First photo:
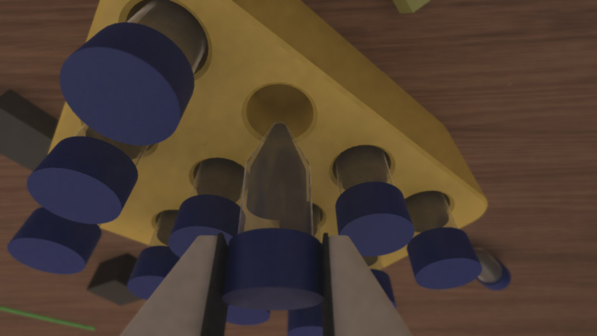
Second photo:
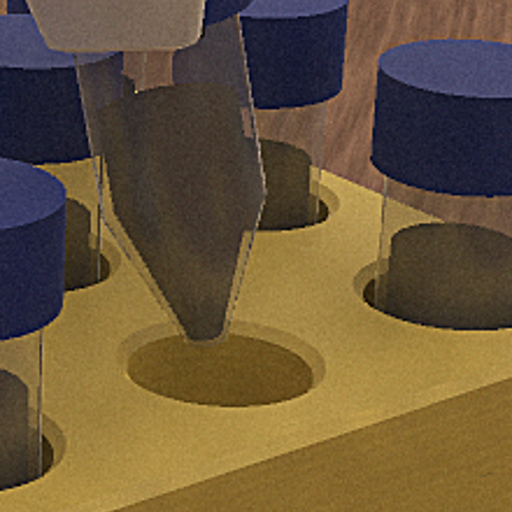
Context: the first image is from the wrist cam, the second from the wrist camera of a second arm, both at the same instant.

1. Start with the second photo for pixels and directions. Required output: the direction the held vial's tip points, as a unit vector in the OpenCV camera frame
[0.20, 0.93, 0.31]

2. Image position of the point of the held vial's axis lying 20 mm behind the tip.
[180, 185]

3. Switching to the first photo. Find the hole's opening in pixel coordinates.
[279, 116]

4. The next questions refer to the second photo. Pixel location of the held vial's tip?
[206, 340]

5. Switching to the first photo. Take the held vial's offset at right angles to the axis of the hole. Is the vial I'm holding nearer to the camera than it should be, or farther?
It's farther than it should be.

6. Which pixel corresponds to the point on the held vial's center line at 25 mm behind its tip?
[277, 191]

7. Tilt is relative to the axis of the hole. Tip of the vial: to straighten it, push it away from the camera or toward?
Away

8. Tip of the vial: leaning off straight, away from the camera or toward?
Toward

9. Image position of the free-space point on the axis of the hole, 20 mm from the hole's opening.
[276, 156]

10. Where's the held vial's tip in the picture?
[279, 125]

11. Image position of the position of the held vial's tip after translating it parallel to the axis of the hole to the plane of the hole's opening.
[280, 121]

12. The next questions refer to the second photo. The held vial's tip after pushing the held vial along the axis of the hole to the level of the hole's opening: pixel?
[205, 359]

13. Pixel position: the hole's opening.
[220, 360]

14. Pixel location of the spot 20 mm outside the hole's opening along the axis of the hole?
[229, 207]

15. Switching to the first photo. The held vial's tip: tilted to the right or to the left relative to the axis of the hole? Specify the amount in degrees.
1 deg left

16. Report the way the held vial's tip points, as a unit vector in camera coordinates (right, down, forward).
[0.00, -0.82, 0.57]
